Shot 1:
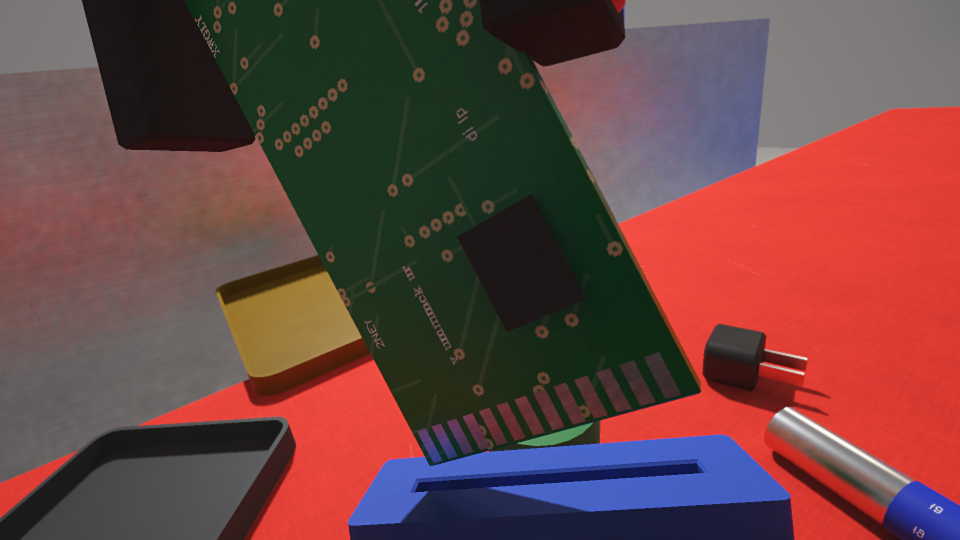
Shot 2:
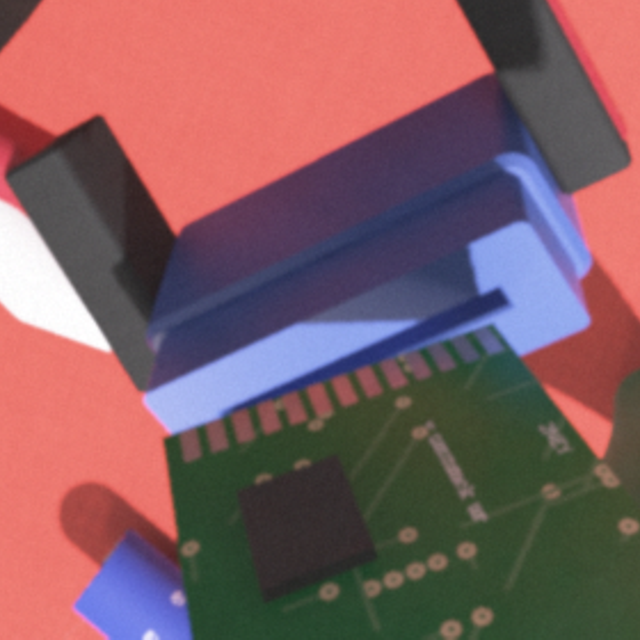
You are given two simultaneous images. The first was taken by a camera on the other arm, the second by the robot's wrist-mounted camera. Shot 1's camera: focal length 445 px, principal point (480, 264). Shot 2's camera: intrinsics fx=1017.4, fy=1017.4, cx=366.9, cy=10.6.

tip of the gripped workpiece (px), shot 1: (547, 431)
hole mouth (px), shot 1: (553, 475)
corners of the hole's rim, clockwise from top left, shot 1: (418, 479), (696, 460), (704, 471), (413, 490)
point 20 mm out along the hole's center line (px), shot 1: (529, 274)
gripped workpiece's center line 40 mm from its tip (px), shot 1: (338, 33)
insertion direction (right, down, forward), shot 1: [0.12, 0.99, 0.04]
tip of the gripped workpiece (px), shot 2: (334, 384)
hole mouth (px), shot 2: (360, 361)
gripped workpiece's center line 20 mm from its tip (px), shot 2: (417, 569)
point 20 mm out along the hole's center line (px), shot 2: (351, 575)
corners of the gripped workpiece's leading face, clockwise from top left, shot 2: (161, 435), (492, 321), (495, 337), (166, 453)
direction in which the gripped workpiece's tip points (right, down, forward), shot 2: [-0.28, -0.21, 0.94]
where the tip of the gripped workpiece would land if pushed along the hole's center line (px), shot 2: (338, 331)
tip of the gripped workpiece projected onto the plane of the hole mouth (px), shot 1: (554, 497)
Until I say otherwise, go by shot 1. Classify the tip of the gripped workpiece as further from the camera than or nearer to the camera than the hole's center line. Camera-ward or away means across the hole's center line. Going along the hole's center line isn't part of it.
nearer
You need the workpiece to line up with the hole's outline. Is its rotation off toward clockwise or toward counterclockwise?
It's off toward clockwise.
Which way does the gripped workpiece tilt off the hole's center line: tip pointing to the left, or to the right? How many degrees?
right, 21°
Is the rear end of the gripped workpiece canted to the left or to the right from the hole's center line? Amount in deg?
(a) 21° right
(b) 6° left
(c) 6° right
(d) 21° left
d
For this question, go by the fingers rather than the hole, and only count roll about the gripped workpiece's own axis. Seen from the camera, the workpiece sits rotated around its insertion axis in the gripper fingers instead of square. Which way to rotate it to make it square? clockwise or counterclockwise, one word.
clockwise
